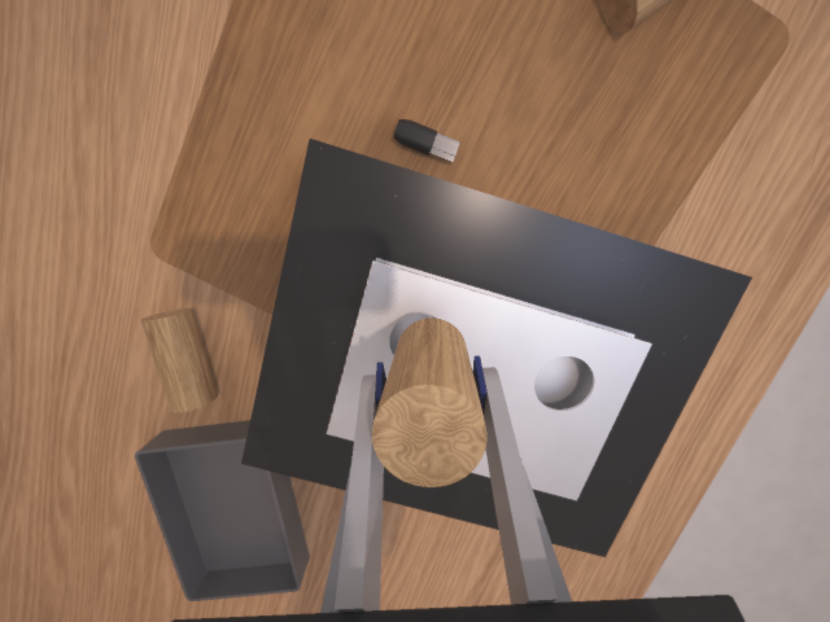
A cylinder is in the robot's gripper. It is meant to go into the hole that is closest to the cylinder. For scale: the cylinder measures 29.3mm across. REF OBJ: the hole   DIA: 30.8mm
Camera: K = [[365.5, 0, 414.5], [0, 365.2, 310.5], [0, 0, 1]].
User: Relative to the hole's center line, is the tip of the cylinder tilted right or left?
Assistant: Right

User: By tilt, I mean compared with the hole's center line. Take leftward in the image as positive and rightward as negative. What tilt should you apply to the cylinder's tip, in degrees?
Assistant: 3°

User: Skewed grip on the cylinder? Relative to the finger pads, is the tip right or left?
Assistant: Right

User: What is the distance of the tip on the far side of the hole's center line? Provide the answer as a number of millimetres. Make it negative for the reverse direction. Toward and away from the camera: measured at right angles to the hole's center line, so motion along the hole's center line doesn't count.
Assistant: -6.0

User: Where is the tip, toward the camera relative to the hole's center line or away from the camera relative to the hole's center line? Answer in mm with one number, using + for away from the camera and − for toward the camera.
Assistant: -6.0

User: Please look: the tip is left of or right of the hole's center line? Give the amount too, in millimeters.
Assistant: 5.3 mm right
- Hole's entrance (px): (419, 342)
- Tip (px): (431, 351)
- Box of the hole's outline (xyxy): [389, 313, 450, 371]
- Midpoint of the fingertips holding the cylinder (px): (429, 378)
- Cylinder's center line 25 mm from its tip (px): (431, 375)
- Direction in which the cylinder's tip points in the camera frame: [0.06, -0.24, 0.97]
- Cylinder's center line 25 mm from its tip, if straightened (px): (434, 375)
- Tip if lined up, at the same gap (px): (420, 365)
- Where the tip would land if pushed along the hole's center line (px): (429, 331)
